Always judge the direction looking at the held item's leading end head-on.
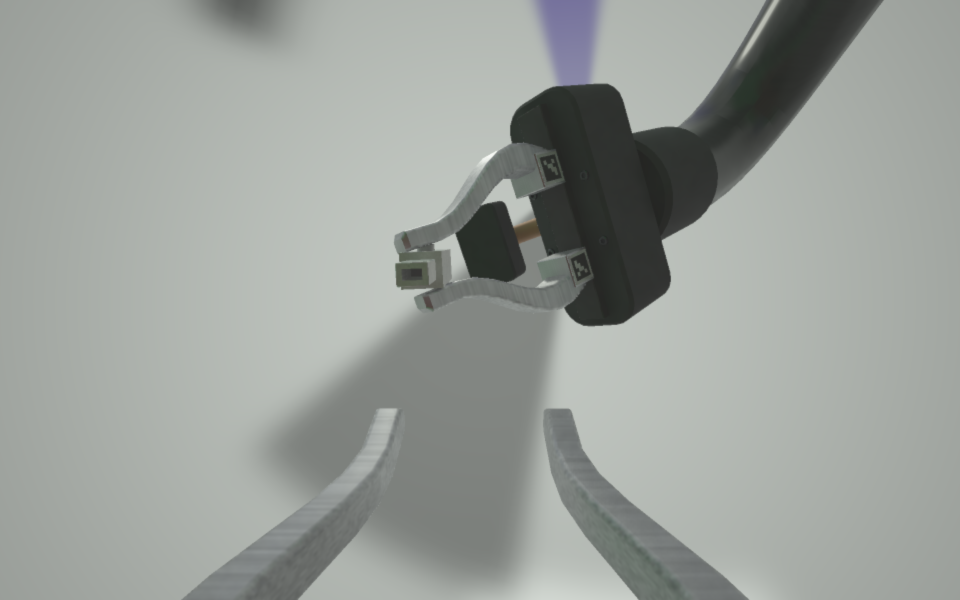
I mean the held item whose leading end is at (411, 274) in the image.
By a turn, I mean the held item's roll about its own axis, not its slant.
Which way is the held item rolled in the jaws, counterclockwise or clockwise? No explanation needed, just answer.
clockwise
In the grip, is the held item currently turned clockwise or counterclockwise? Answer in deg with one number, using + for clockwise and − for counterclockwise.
16
